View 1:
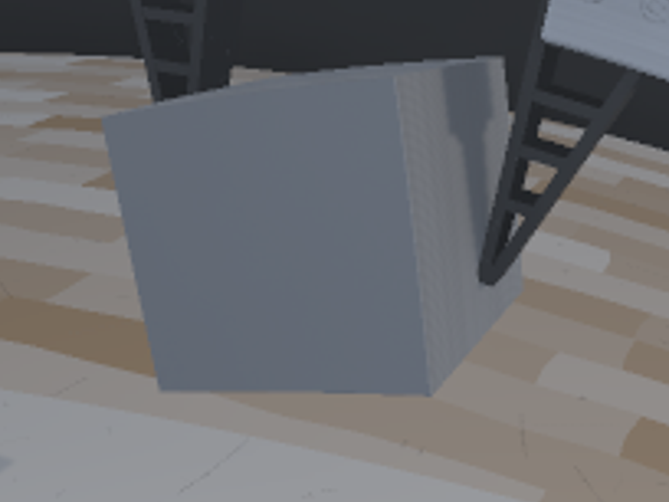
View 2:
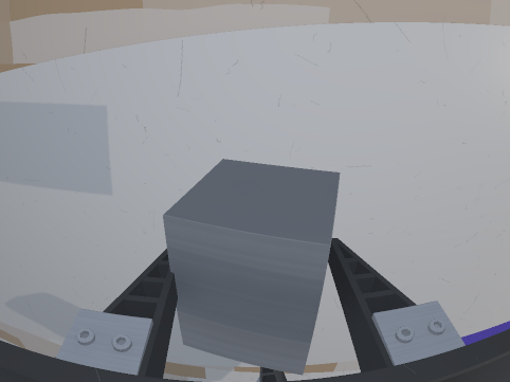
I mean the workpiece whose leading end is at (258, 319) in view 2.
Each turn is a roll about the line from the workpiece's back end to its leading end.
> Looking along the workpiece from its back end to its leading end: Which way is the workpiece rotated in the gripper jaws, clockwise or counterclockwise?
Clockwise
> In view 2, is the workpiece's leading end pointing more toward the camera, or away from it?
Away
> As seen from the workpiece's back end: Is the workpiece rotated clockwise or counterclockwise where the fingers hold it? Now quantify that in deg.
Clockwise, 18.7°
